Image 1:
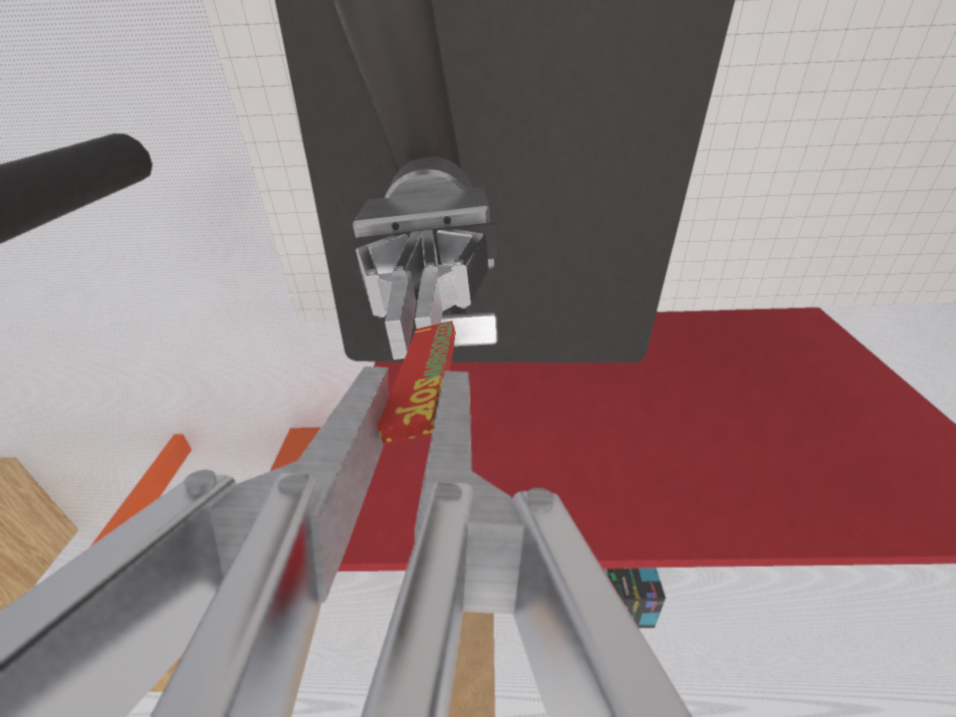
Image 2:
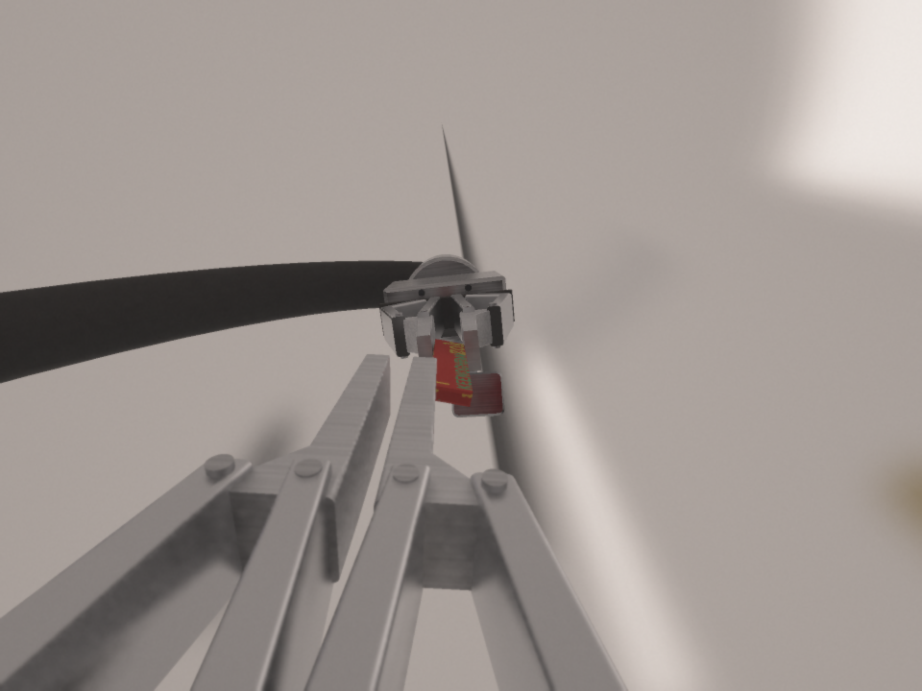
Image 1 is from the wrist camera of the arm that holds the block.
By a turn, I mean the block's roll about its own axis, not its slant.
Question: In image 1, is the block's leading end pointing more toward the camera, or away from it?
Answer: Away
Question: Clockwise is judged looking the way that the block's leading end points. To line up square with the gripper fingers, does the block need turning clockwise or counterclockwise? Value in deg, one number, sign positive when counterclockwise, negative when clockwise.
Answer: -17
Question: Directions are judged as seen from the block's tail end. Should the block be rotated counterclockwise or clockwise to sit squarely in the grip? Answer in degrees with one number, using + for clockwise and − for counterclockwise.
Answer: 17
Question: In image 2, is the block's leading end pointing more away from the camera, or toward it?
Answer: Toward
